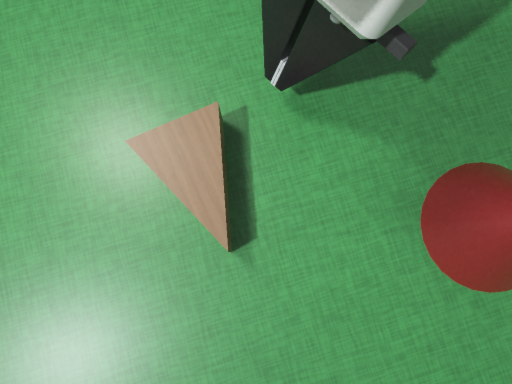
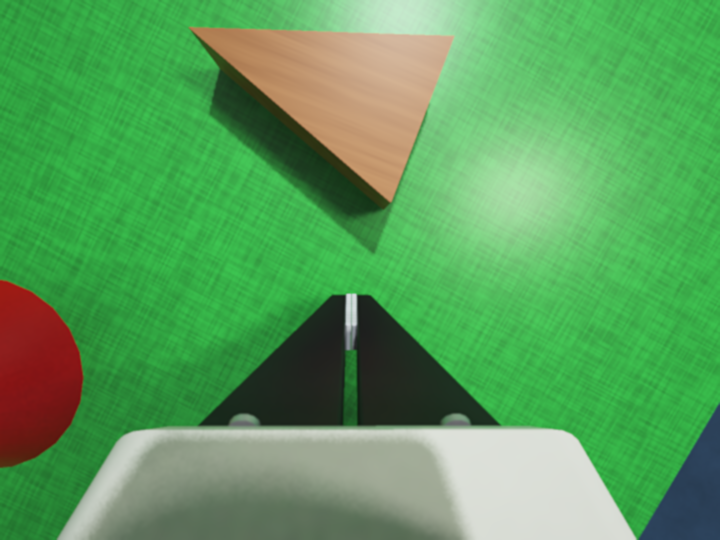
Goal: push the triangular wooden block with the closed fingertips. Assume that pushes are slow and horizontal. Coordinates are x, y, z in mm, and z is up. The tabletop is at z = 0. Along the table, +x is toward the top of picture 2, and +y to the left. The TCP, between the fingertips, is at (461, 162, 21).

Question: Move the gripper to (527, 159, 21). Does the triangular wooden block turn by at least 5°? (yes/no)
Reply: yes
